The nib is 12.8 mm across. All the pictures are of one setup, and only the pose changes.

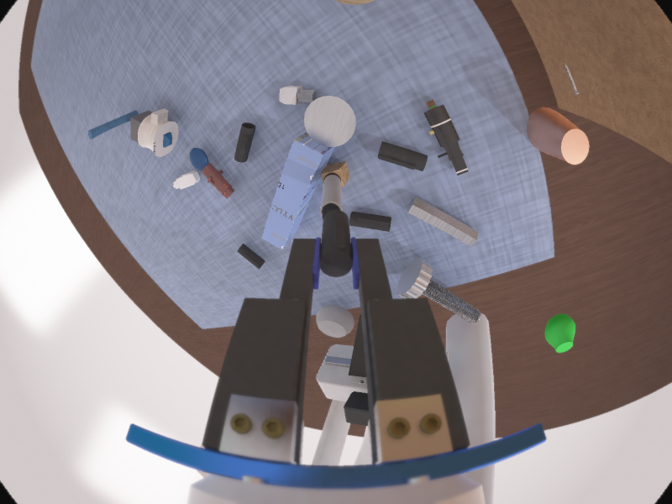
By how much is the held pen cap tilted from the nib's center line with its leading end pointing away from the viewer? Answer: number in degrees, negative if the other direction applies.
0

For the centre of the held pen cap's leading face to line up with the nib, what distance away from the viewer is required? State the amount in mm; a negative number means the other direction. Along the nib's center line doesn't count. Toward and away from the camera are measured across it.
5

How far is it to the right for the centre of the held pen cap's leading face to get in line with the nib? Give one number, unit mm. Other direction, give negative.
-3

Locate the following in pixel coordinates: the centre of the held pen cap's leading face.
[335, 221]

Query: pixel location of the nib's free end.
[330, 220]

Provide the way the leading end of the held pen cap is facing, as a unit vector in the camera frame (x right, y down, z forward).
[0.00, -0.58, 0.81]

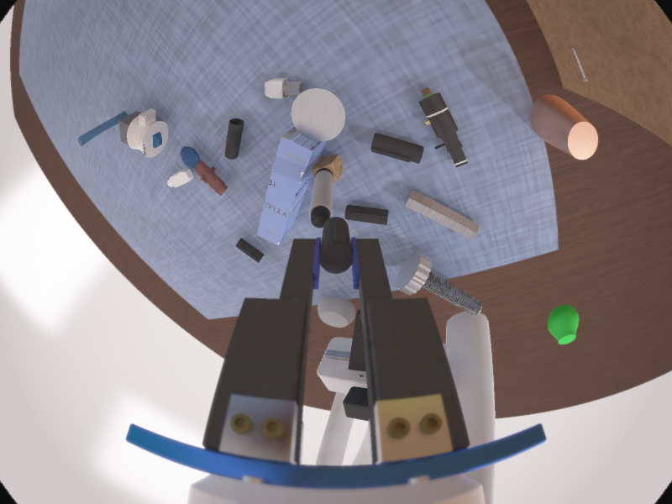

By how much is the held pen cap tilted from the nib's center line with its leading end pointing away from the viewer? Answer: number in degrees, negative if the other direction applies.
16

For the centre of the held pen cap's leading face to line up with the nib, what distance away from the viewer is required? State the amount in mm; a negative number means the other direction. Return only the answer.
-1

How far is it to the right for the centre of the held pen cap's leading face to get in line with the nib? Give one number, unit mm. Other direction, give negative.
-10

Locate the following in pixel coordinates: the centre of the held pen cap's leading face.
[335, 228]

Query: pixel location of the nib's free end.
[319, 225]

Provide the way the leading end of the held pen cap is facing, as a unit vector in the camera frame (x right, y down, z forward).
[0.00, -0.41, 0.91]

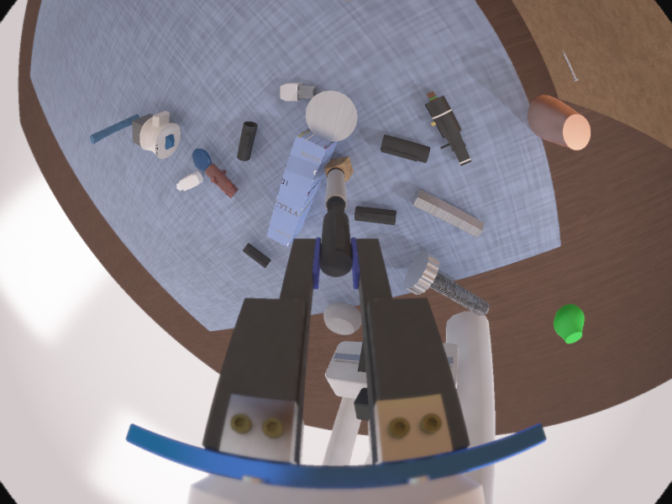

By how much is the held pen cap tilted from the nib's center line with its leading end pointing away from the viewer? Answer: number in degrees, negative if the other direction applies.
0

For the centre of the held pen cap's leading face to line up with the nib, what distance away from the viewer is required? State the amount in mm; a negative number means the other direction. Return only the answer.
0

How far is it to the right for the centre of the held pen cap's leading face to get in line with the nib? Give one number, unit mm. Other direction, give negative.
0

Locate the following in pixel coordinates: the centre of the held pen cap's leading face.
[335, 221]

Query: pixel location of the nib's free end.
[335, 213]

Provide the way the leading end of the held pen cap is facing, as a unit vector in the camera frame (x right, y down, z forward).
[0.00, -0.58, 0.81]
